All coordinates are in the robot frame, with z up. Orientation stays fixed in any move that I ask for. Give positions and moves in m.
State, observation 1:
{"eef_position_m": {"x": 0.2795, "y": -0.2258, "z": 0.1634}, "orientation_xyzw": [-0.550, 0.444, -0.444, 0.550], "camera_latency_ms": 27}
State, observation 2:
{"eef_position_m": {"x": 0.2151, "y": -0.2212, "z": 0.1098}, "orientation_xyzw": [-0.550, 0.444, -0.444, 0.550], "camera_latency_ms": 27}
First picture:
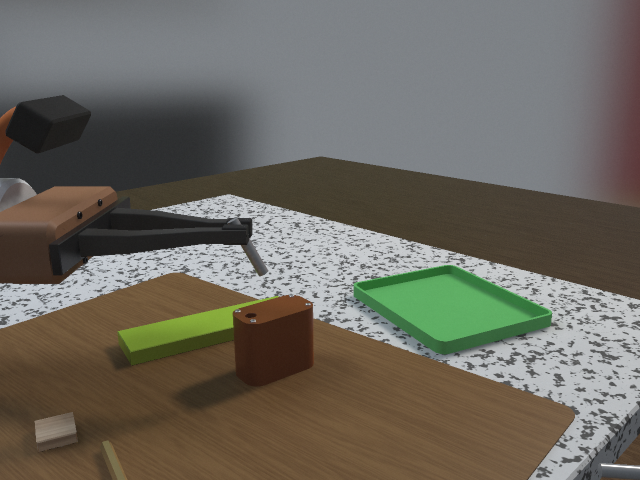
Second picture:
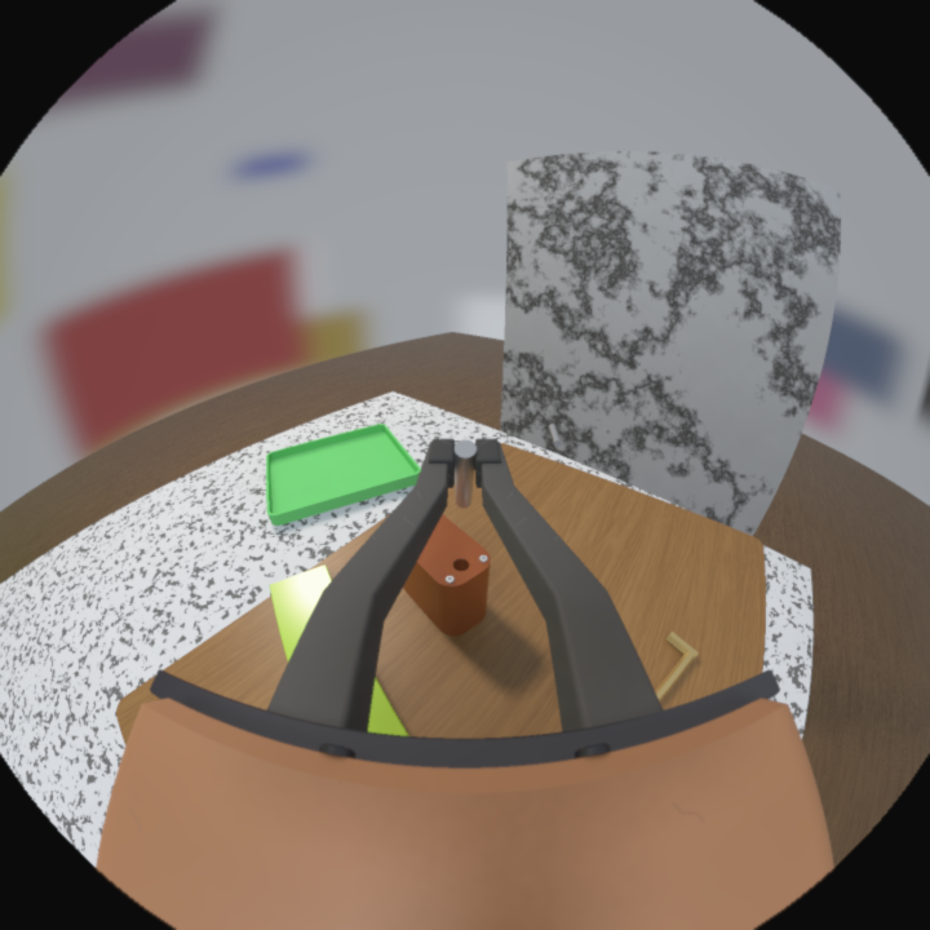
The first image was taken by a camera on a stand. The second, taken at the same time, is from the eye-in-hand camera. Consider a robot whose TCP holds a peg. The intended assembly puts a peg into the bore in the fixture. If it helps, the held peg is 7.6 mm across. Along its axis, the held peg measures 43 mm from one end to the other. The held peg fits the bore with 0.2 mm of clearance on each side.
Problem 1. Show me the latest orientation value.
[-0.550, 0.444, -0.444, 0.550]
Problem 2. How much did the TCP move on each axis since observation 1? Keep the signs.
{"x": -0.0644, "y": 0.0046, "z": -0.0536}
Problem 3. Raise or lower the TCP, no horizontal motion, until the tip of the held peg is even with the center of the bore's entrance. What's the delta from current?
{"x": 0.0000, "y": 0.0000, "z": -0.0318}
